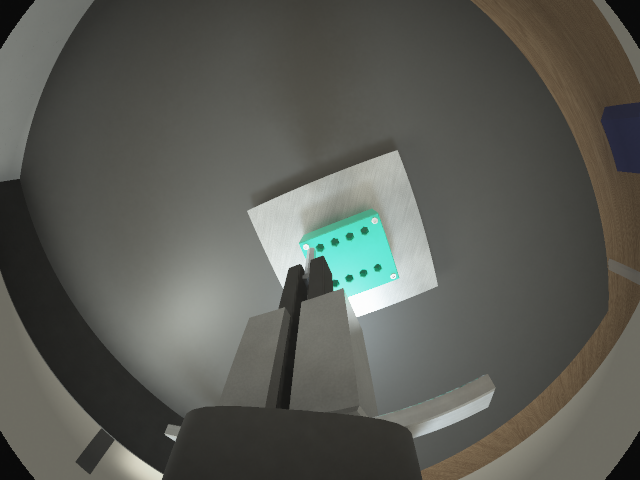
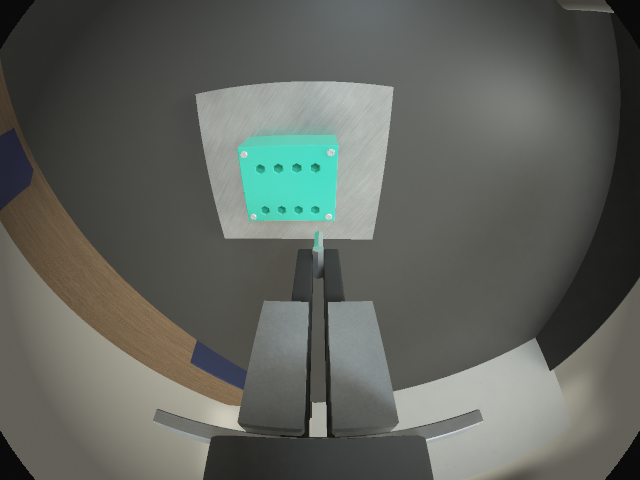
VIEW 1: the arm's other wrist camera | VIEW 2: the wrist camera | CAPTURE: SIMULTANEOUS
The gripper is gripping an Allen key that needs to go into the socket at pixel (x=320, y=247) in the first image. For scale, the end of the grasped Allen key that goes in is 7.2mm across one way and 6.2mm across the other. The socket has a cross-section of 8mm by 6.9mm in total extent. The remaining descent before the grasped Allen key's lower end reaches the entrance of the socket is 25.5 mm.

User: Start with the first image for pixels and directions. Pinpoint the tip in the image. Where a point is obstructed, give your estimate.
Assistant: [311, 250]
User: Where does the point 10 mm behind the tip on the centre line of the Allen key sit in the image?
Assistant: [311, 256]
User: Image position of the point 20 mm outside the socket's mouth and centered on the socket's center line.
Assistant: [318, 254]
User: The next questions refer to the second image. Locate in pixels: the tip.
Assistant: [318, 234]
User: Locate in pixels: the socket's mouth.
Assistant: [315, 210]
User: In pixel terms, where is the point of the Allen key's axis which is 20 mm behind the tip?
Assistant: [318, 248]
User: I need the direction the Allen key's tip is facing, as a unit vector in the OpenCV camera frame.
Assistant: [0.00, -0.51, 0.86]
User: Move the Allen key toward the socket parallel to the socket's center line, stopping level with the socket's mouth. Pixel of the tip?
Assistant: [318, 216]
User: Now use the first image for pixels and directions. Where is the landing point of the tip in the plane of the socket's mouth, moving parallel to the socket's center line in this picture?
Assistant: [314, 242]
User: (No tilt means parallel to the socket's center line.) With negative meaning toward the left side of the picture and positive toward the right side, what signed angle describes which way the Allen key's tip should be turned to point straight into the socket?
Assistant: +5°
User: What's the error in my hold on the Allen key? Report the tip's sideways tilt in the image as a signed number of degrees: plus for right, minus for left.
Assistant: -5°
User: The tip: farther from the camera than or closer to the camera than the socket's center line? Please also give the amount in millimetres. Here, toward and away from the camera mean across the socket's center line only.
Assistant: 3 mm closer
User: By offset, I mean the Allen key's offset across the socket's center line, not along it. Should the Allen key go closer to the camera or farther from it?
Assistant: Farther
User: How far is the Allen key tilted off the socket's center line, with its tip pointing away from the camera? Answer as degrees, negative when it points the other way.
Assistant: -6
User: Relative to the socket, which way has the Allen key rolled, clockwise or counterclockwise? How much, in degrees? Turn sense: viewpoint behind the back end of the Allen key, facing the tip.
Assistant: Unclear from this view: probably between 8° clockwise and 23° counterclockwise. A closer look or another angle would help.
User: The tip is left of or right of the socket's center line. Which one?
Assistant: left
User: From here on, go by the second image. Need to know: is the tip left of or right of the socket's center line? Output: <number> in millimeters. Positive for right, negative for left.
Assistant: 3
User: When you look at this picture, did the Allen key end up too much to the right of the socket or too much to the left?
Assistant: right
